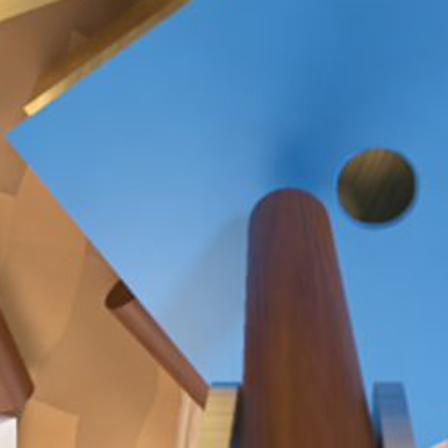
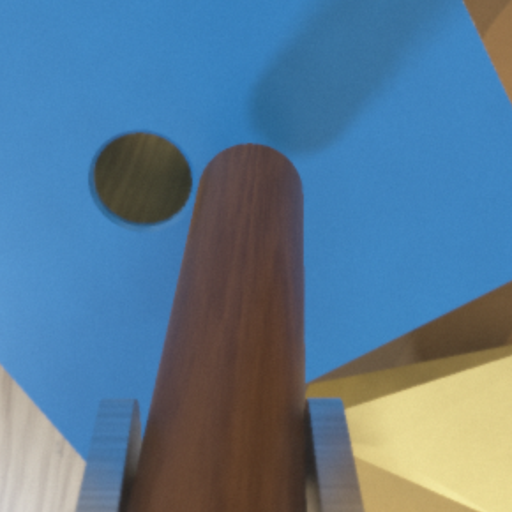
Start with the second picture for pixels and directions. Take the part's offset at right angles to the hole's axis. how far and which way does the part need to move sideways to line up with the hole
18.3 mm left

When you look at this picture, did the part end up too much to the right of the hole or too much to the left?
right

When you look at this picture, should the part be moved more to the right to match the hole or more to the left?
left

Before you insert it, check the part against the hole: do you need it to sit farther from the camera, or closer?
Farther

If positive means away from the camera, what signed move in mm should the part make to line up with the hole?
+5.8 mm

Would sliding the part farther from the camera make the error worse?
No

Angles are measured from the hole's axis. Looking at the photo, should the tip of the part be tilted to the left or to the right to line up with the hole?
To the left.
